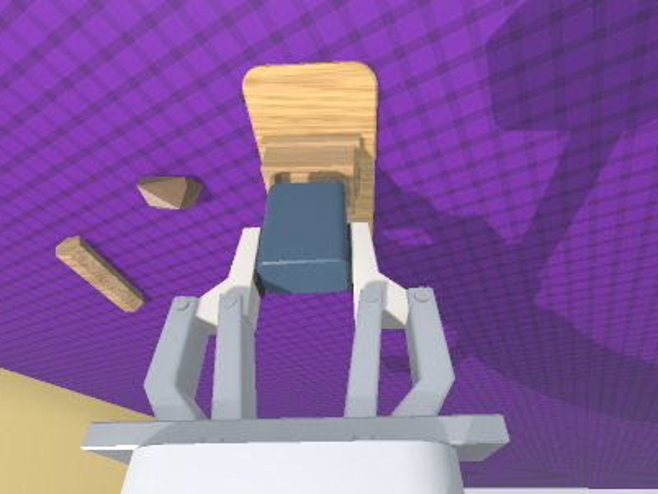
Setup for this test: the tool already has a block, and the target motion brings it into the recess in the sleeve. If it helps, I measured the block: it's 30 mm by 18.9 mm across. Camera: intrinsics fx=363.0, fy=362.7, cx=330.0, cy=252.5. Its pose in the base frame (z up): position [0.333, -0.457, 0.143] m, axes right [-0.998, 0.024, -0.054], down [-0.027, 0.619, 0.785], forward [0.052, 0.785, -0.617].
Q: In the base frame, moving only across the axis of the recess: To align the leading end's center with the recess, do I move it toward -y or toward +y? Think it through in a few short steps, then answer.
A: Move to the right ≈ 0.4 mm, along [-0.99, 0.16, 0.00]
Move away from the viewer ≈ 7.6 mm, along [0.16, 0.99, 0.00]
y: 0.4 × 0.16 + 7.6 × 0.99 = 7.6 mm
Final answer: +y

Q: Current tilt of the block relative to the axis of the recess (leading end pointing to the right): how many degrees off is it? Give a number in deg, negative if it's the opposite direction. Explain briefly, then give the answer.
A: Leading end at [308, 199]
30 mm back along its center line: [305, 257]
If it were straight, that would be at [300, 258]
The difference has a component of 4.4 px to the right
At about 2.85 px/mm, that's 4.4 / 2.85 = 1.5 mm
Its back end leans asin(1.5 / 30) = 3° that way, so its leading end points to the left
Final answer: -3

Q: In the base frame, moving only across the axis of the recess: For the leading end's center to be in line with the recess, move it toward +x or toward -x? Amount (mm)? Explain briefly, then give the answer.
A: Move to the right ≈ 0.4 mm, along [-0.99, 0.16, 0.00]
Move away from the viewer ≈ 7.6 mm, along [0.16, 0.99, 0.00]
x: 0.4 × -0.99 + 7.6 × 0.16 = 0.8 mm
Final answer: 0.8 mm +x

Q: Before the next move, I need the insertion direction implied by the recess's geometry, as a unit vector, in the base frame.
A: [0.00, 0.00, -1.00]

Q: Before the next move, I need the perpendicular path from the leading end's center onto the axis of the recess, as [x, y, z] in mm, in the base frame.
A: [0.8, 7.6, 0.0]

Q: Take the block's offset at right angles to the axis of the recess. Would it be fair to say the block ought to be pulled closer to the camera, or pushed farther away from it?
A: pushed

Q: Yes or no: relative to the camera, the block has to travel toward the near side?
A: No

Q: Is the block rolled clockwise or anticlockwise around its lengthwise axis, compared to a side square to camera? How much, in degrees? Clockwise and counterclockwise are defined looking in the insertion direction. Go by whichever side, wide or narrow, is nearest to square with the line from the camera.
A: 9 degrees anticlockwise

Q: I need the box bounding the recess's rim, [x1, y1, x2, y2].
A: [271, 174, 346, 209]

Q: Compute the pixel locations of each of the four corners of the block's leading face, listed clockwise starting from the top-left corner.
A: [269, 184], [343, 180], [345, 212], [277, 216]

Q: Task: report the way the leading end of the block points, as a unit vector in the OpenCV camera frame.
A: [0.00, -0.78, 0.62]

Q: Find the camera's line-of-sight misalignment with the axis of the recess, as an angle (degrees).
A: 43

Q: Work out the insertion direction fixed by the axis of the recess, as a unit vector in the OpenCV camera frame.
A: [0.05, -0.78, 0.62]

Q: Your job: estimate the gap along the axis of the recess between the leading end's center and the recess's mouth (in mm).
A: 12.0

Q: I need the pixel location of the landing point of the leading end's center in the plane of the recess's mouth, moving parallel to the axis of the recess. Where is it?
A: [311, 179]

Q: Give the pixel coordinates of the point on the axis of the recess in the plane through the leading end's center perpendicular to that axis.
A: [308, 212]
